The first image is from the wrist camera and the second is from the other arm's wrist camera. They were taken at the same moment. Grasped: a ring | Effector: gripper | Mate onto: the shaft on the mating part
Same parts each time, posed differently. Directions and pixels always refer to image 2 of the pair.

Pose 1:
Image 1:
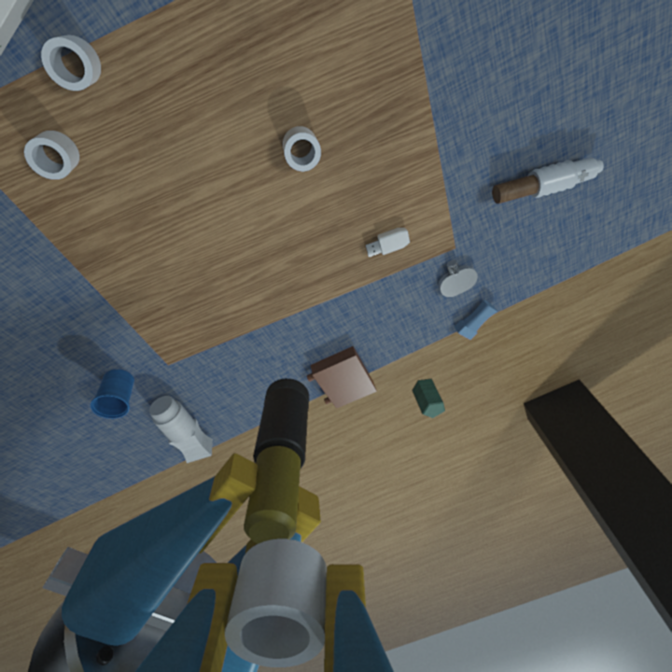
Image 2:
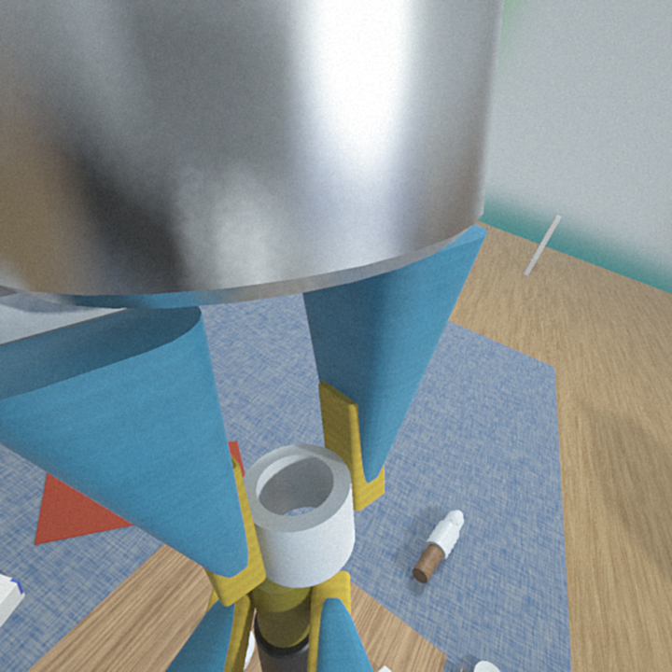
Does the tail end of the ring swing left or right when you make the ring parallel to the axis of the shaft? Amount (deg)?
Right, 3°

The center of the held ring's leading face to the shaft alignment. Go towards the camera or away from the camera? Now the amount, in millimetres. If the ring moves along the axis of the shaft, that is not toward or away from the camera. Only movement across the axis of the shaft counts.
Away, 1 mm

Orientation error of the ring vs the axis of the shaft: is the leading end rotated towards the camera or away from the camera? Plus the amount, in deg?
Towards, 3°
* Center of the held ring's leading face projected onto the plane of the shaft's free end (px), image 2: [305, 557]
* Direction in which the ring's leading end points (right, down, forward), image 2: [0.07, 0.88, 0.46]
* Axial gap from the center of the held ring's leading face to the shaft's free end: 8 mm

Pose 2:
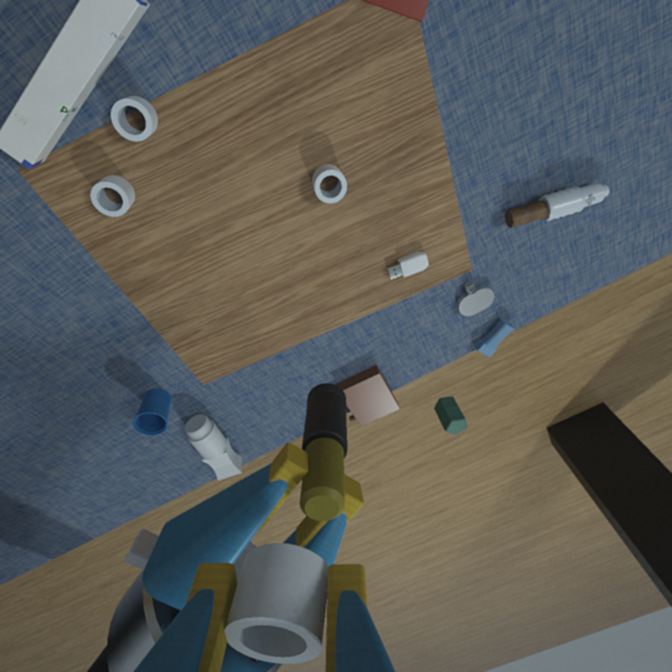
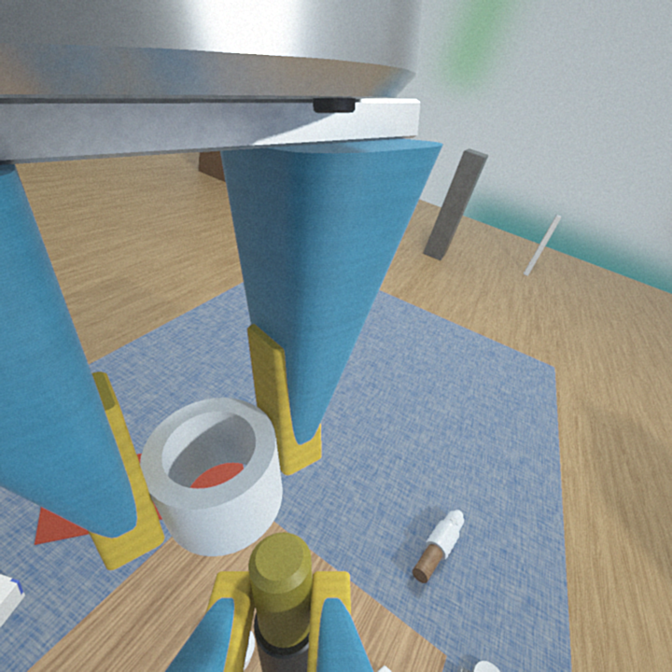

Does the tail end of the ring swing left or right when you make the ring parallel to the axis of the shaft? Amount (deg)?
Right, 2°

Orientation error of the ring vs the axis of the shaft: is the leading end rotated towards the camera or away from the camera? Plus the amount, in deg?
Away, 9°
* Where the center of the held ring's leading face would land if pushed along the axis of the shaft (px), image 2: [239, 564]
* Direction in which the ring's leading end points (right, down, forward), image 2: [-0.01, 0.77, 0.63]
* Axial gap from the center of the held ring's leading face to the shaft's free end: 25 mm

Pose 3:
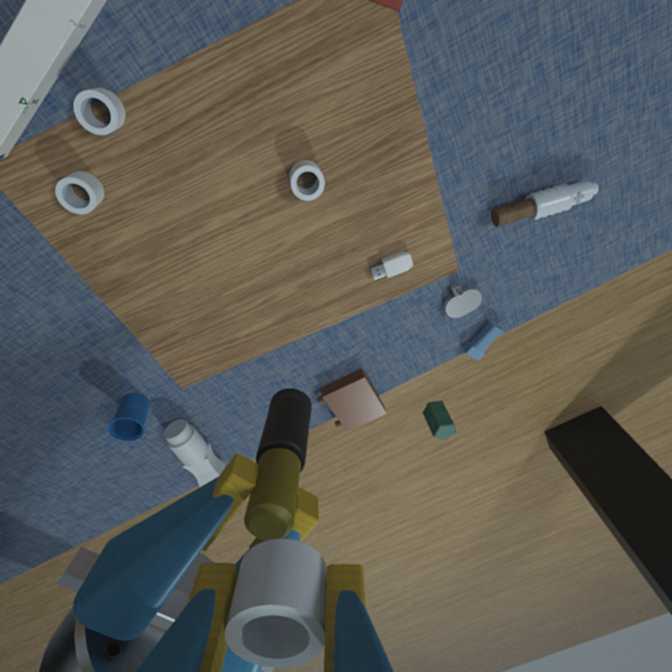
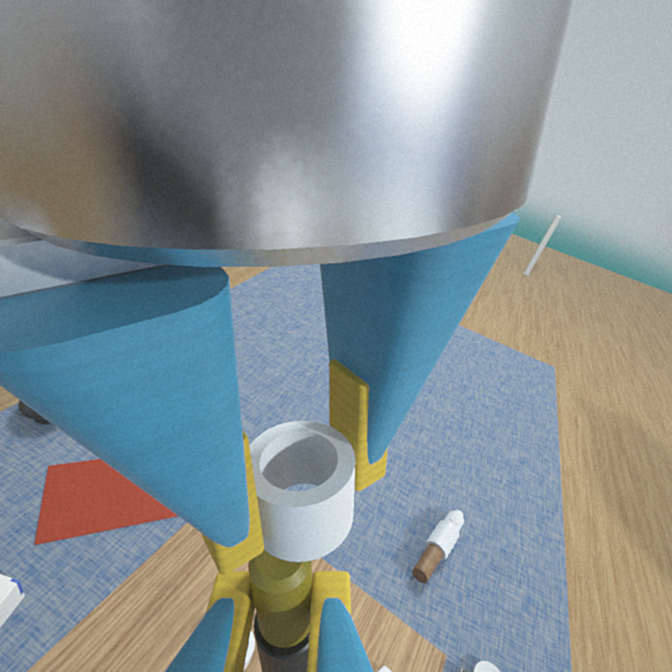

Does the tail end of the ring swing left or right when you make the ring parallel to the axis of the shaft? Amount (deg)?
0°

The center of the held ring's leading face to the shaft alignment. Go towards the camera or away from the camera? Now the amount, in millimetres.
Towards, 2 mm

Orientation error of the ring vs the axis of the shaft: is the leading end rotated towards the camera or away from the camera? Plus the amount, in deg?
0°
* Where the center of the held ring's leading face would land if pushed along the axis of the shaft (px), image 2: [304, 545]
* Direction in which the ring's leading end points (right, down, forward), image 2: [0.00, 0.87, 0.50]
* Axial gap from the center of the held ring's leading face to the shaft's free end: 13 mm

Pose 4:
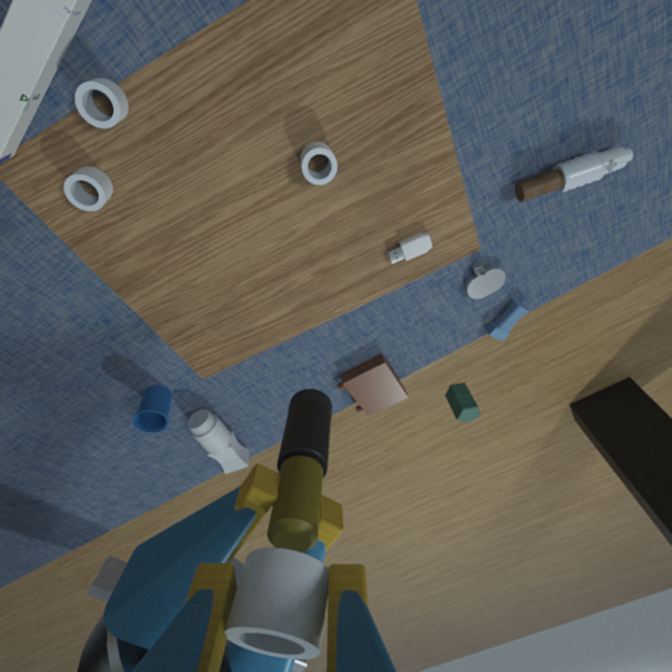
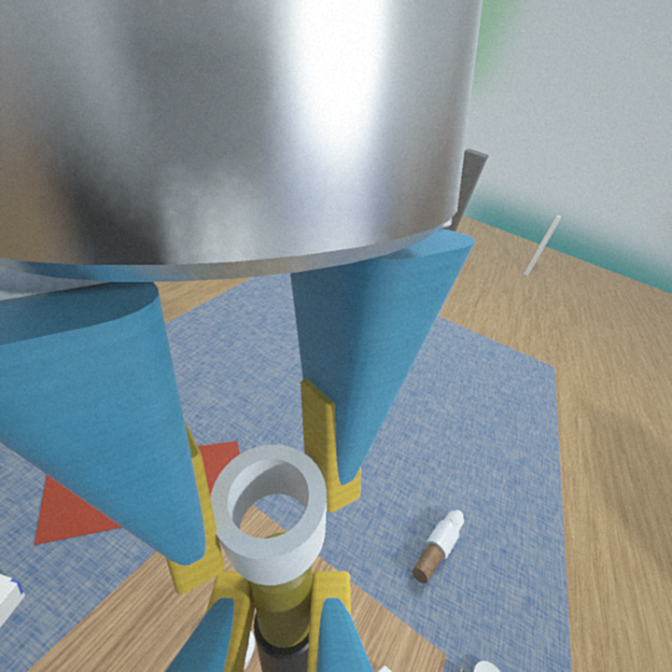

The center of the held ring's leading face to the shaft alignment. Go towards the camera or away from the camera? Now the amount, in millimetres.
Towards, 2 mm

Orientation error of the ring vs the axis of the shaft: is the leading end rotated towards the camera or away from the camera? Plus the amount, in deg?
Away, 15°
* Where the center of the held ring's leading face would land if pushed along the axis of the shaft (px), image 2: [277, 550]
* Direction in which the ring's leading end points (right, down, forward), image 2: [-0.03, 0.71, 0.70]
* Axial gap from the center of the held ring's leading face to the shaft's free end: 9 mm
